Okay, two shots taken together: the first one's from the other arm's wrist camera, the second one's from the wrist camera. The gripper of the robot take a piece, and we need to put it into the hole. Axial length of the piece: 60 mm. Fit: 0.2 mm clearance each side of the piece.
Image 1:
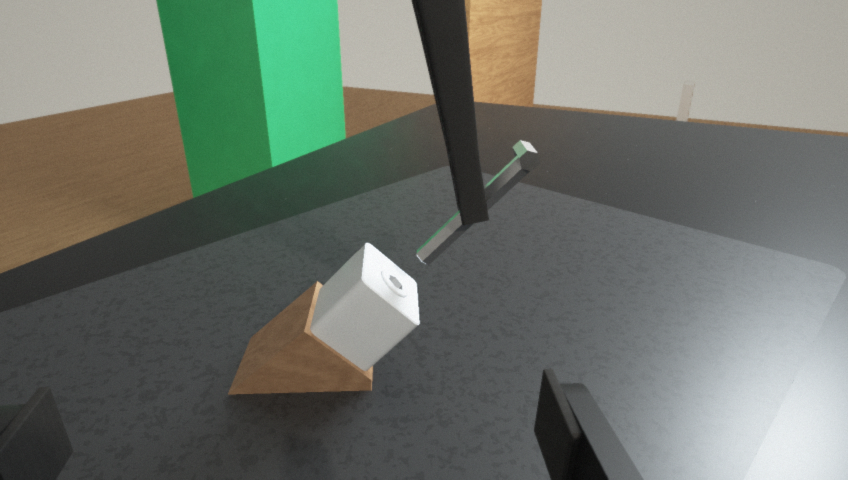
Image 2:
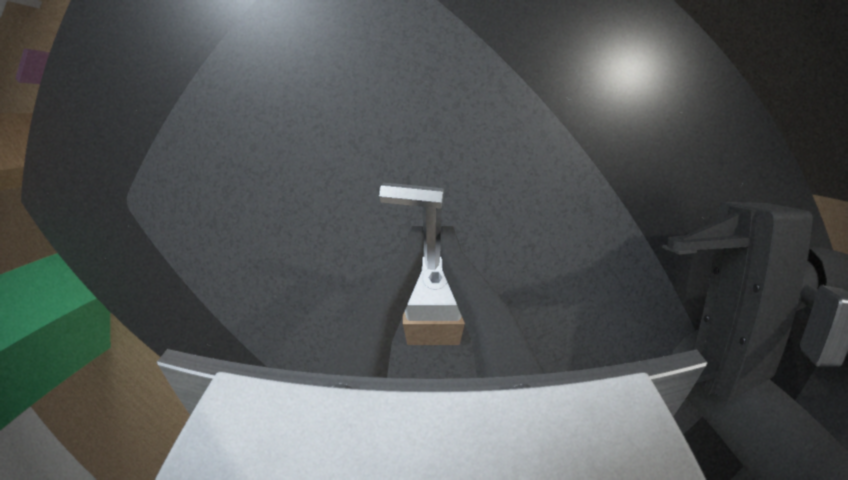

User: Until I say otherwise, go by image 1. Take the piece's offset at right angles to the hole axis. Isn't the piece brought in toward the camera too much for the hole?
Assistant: No

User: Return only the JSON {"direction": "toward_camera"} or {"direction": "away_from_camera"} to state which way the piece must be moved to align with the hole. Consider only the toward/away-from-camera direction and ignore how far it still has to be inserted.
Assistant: {"direction": "toward_camera"}
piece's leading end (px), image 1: [421, 258]
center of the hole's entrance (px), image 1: [395, 282]
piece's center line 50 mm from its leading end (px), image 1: [516, 170]
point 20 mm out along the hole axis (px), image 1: [431, 249]
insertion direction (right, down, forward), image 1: [-0.70, 0.66, 0.28]
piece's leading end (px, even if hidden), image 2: [432, 264]
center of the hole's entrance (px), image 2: [435, 277]
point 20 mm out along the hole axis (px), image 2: [435, 260]
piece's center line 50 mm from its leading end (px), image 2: [432, 206]
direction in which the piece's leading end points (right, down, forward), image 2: [0.02, 0.52, 0.85]
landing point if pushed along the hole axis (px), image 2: [432, 275]
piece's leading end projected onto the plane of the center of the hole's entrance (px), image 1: [397, 281]
